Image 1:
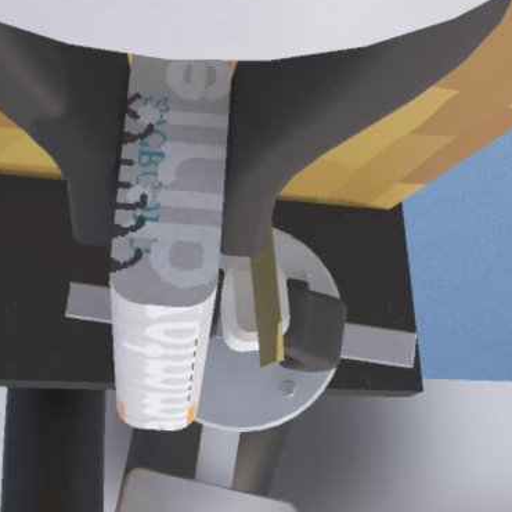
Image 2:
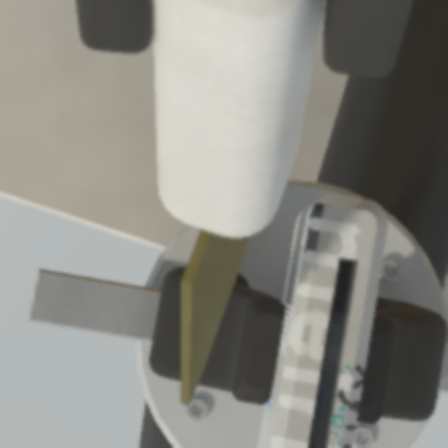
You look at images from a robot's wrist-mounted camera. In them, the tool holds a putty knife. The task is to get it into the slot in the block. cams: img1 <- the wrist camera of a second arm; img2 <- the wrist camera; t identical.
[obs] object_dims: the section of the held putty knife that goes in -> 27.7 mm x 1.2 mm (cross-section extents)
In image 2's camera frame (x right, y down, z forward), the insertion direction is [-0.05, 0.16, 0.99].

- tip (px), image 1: (274, 268)
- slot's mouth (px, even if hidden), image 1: (163, 267)
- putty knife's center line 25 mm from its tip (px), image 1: (266, 283)
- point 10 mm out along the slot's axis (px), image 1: (162, 291)
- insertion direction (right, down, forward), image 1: [0.06, -0.44, -0.90]
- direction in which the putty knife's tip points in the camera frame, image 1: [0.02, -0.17, -0.99]
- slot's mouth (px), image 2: (331, 361)
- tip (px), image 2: (217, 323)
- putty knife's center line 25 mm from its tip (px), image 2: (221, 274)
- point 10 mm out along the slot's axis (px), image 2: (336, 365)
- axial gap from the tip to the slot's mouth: 3.3 mm
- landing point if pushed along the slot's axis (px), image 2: (217, 323)
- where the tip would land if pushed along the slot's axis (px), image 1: (276, 260)
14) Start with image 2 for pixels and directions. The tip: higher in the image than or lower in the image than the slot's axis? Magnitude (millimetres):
higher, 5.4 mm
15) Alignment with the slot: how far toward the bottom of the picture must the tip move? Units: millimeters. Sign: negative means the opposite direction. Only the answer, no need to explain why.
5.4
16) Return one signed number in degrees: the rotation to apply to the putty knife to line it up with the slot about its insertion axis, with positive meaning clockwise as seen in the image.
-9
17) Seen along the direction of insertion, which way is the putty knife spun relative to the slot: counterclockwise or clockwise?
It's spun clockwise.
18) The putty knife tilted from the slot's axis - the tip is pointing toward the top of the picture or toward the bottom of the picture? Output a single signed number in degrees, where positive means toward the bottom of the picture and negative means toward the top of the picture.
16
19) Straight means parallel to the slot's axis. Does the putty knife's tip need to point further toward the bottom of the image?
No
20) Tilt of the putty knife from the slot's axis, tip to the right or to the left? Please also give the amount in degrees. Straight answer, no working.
left, 1 deg
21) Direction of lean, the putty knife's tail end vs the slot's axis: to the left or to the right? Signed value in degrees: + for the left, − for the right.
-1
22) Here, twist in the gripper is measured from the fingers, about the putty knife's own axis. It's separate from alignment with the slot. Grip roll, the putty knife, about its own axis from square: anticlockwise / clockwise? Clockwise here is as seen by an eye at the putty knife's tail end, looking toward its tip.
clockwise
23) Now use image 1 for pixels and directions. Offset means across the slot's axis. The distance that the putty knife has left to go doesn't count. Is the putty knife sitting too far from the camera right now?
Yes
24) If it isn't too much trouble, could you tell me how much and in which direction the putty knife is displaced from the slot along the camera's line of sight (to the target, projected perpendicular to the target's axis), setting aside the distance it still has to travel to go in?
4.0 mm away from the camera
